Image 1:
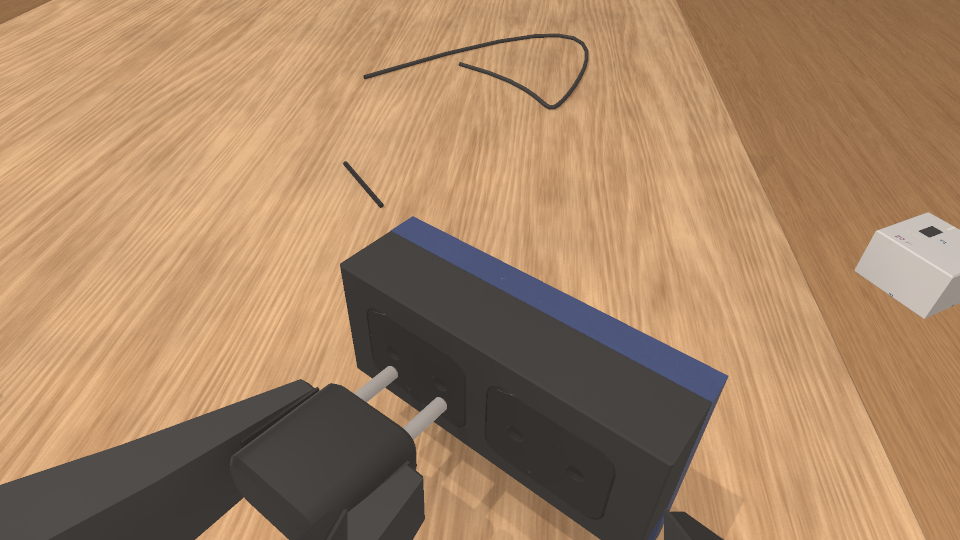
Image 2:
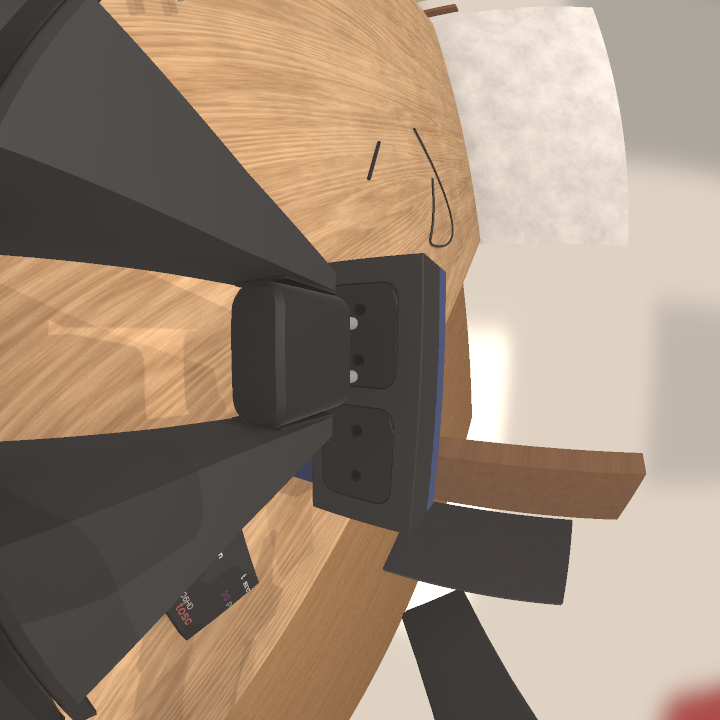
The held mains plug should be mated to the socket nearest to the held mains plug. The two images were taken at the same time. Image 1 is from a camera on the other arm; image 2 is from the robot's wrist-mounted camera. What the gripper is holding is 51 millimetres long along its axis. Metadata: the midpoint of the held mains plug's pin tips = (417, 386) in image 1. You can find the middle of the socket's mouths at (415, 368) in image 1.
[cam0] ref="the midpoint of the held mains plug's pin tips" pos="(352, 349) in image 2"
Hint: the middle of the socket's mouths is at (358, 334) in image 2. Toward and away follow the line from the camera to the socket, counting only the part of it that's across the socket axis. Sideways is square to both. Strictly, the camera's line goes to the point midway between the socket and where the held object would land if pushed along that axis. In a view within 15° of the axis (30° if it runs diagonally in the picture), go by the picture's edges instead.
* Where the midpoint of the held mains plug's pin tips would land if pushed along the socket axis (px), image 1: (429, 375)
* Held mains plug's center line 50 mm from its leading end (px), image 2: (255, 355)
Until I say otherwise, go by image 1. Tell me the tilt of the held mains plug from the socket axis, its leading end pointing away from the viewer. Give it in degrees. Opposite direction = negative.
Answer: 3
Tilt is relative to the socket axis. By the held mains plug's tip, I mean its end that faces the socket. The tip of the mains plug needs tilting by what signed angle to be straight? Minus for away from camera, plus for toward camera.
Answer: +3°
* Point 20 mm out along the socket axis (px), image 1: (366, 410)
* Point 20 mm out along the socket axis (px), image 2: (328, 332)
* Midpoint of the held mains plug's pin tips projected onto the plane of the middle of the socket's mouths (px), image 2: (359, 349)
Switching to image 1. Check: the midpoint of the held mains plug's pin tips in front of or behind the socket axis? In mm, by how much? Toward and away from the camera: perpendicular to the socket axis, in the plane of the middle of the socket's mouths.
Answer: In front, 3.4 mm
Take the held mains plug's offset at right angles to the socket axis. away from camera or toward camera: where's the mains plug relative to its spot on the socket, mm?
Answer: toward camera, 3.4 mm
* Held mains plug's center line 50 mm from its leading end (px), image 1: (275, 508)
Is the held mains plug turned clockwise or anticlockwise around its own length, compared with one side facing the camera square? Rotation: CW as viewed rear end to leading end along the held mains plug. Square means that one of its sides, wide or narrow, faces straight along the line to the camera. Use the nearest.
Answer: Anticlockwise
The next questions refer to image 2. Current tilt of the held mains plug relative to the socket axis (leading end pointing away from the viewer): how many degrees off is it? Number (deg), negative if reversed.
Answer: 4
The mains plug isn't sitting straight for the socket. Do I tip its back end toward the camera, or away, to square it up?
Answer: Away
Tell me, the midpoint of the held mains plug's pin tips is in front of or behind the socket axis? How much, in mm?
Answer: In front, 0.6 mm
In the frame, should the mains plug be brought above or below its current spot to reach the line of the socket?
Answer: Above
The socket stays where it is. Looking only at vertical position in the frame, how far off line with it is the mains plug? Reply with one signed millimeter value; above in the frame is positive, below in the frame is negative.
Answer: -5.6 mm
